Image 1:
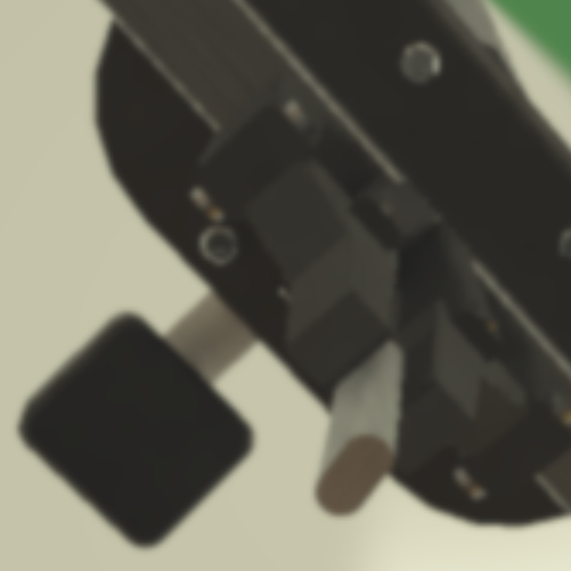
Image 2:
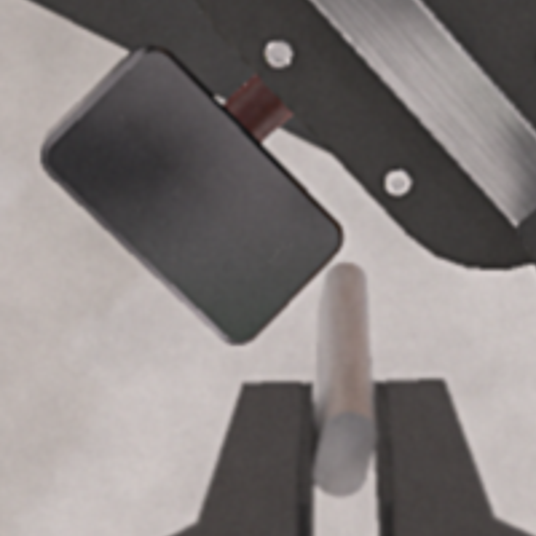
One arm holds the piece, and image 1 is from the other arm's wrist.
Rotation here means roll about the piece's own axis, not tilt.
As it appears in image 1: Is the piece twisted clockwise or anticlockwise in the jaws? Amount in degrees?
anticlockwise, 12.2 deg
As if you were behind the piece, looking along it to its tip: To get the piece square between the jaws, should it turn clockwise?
no
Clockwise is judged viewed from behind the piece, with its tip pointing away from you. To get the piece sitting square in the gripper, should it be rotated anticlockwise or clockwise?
anticlockwise
